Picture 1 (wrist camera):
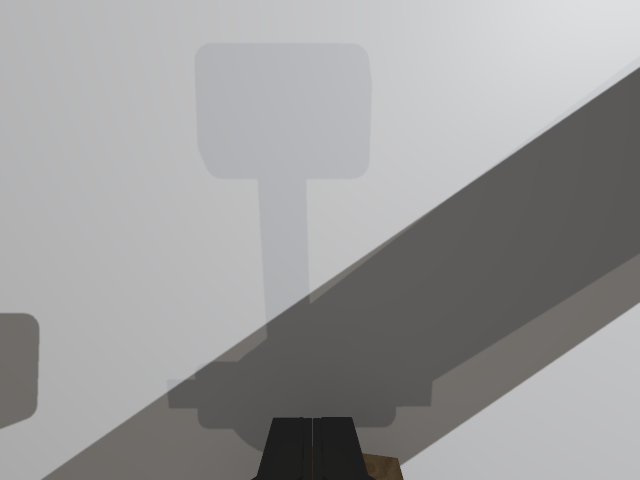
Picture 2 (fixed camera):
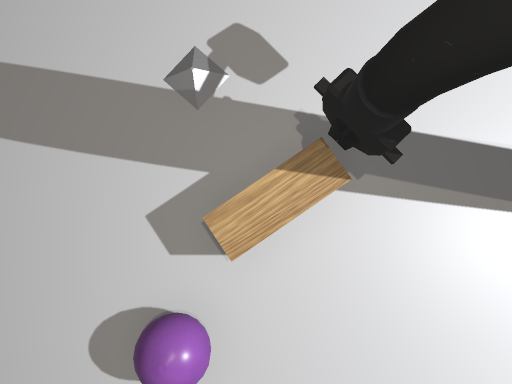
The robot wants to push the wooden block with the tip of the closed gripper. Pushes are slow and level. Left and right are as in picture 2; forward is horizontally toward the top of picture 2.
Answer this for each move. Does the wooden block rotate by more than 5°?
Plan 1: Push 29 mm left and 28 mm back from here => No.
